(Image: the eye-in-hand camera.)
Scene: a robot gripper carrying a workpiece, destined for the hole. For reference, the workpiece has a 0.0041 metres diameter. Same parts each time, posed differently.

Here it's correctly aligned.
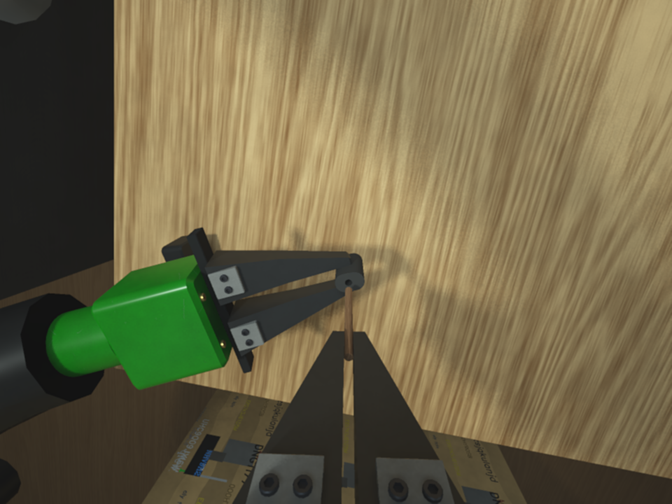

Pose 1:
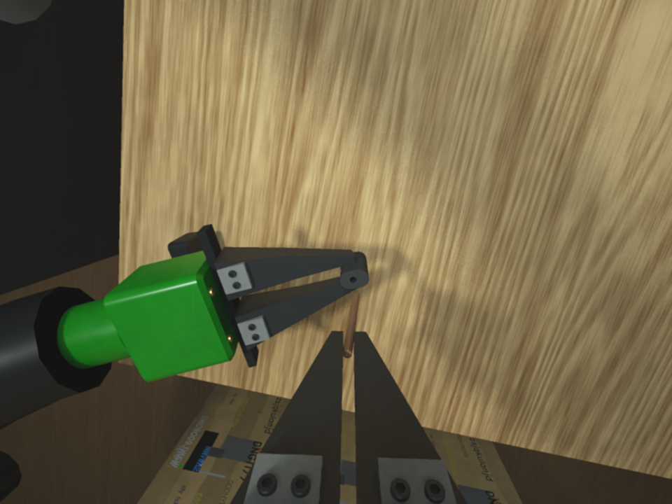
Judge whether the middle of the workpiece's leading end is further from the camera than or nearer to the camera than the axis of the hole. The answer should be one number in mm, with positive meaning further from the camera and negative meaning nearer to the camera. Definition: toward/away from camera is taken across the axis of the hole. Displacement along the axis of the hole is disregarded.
2.9
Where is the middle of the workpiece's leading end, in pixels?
[356, 295]

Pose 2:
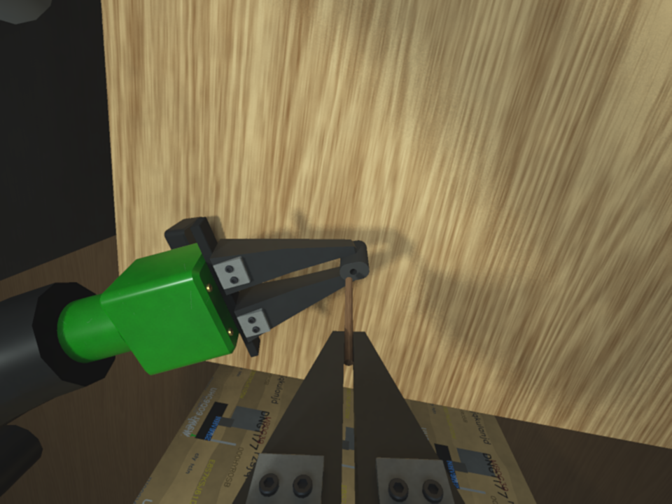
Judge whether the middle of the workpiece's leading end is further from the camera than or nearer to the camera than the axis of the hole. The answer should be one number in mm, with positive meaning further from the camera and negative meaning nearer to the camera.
-2.7
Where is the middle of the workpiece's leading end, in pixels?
[349, 279]

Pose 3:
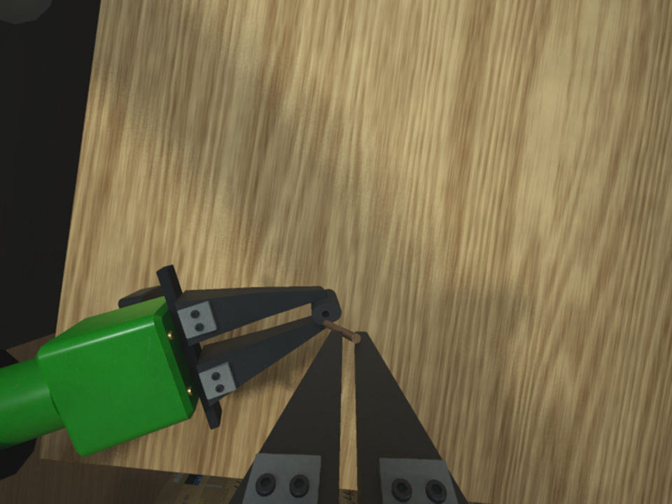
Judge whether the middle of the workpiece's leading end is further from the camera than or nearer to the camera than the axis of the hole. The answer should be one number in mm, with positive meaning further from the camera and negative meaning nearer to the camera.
4.1
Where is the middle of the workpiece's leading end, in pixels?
[326, 323]

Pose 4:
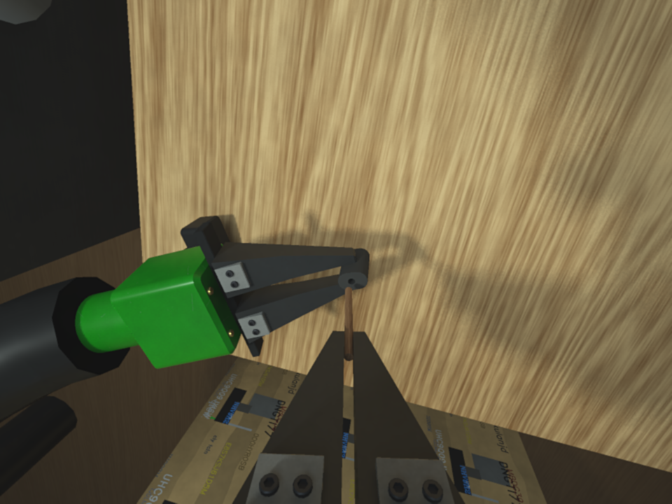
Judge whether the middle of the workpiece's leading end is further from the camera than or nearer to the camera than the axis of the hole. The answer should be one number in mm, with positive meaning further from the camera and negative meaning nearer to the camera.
-0.4
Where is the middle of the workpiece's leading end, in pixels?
[348, 290]

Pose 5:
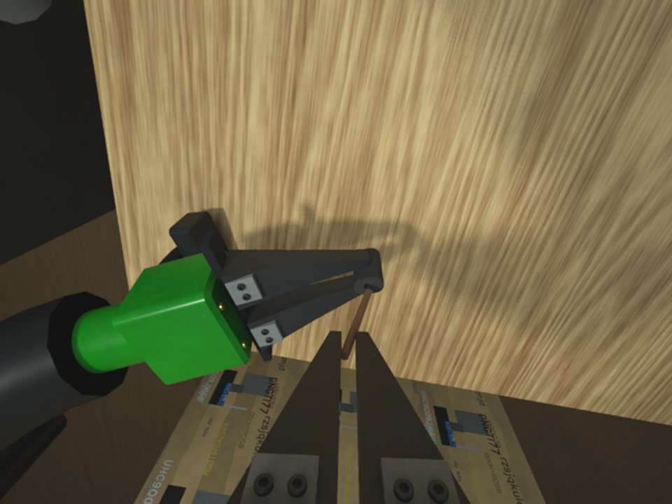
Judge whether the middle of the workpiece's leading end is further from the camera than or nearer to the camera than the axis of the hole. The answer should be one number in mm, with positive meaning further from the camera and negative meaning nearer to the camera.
-1.5
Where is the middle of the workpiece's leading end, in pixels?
[368, 291]
